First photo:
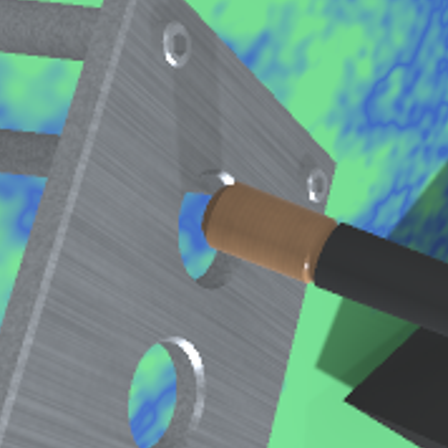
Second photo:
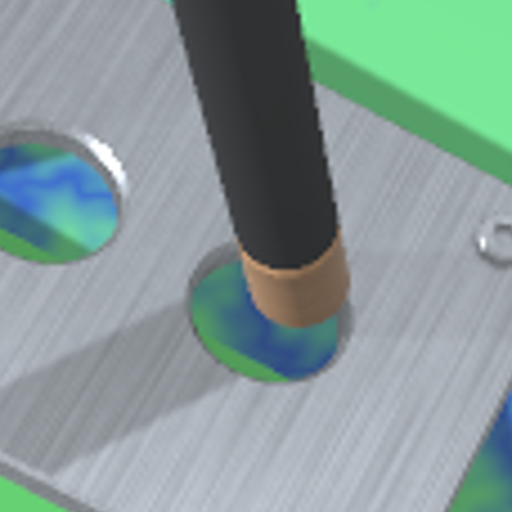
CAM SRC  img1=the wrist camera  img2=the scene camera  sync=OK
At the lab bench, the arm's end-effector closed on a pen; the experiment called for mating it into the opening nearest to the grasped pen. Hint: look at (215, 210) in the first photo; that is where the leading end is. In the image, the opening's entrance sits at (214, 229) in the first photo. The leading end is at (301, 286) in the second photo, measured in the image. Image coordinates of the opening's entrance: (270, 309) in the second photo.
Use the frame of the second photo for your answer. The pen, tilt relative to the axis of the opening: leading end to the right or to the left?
right
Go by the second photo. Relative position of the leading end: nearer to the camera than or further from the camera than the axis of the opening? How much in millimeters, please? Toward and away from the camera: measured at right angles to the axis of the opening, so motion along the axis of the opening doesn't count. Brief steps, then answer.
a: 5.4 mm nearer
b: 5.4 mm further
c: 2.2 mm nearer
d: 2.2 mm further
The second photo: leading end at (301, 286), opening at (270, 309)
The first photo: leading end at (215, 210), opening at (214, 229)
Let g be the gap along the axis, d the offset away from the second photo's camera, and s the offset to the right in the second photo
s ≈ 1.4 mm
In the second photo it looks 2.4 mm out along the axis: 0.54 g + 0.84 d = 2.4
In the first photo it looks 0.0 mm out along the axis: 0.87 g - 0.47 d + 0.12 s = 0.0
Solving: g = 1.0 mm, d = 2.2 mm
So: d
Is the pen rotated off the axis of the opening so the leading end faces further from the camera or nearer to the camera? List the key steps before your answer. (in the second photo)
Leading end at (301, 286)
30 mm back along its center line: (257, 97)
If it were straight, that would be at (403, 46)
The difference has a component of 89.2 px nearer to the camera
At about 12.74 px/mm, that's 89.2 / 12.74 = 7.0 mm
Its rear end leans asin(7.0 / 30) = 13° that way, so its leading end points further from the camera
So: further
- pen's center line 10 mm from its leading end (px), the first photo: (318, 250)
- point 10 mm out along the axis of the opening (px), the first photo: (315, 240)
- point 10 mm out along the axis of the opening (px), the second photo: (300, 236)
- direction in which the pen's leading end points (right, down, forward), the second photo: [-0.02, 0.30, 0.95]
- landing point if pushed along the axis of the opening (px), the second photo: (298, 293)
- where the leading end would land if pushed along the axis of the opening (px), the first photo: (205, 209)
